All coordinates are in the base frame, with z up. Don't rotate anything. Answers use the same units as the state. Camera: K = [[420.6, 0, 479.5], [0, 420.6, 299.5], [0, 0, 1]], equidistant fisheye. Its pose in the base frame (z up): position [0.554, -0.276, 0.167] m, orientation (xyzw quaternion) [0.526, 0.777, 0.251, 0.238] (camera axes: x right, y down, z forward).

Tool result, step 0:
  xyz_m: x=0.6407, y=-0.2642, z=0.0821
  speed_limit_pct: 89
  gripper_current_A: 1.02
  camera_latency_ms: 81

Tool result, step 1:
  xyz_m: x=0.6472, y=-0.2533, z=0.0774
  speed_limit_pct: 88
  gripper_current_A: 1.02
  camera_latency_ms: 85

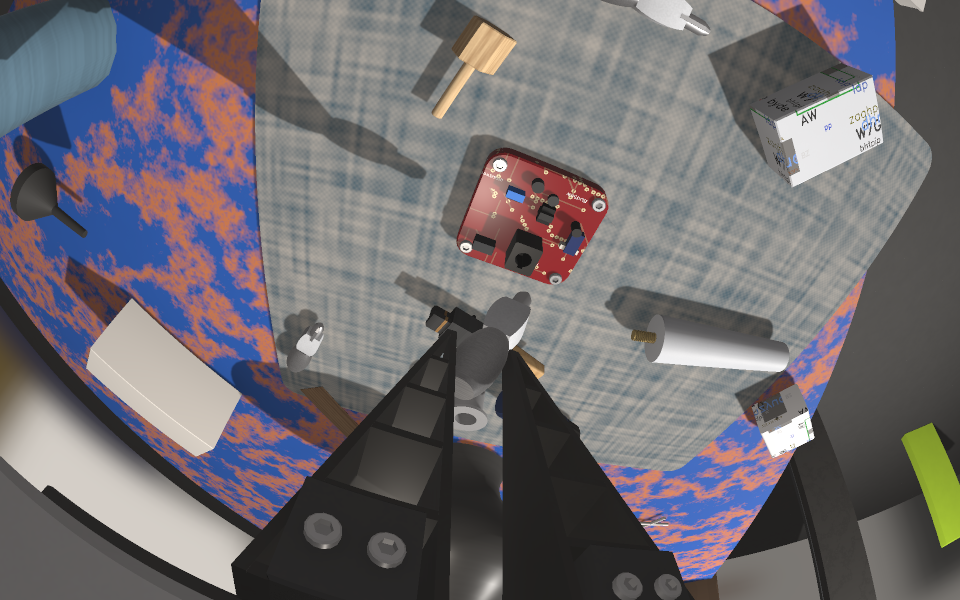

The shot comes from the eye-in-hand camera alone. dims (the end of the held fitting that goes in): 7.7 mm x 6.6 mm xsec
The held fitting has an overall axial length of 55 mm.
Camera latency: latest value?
85 ms
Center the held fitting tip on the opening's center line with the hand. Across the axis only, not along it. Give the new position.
x=0.6476, y=-0.2548, z=0.0774
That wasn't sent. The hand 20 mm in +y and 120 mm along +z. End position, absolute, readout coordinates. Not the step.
x=0.6472, y=-0.2333, z=0.1974
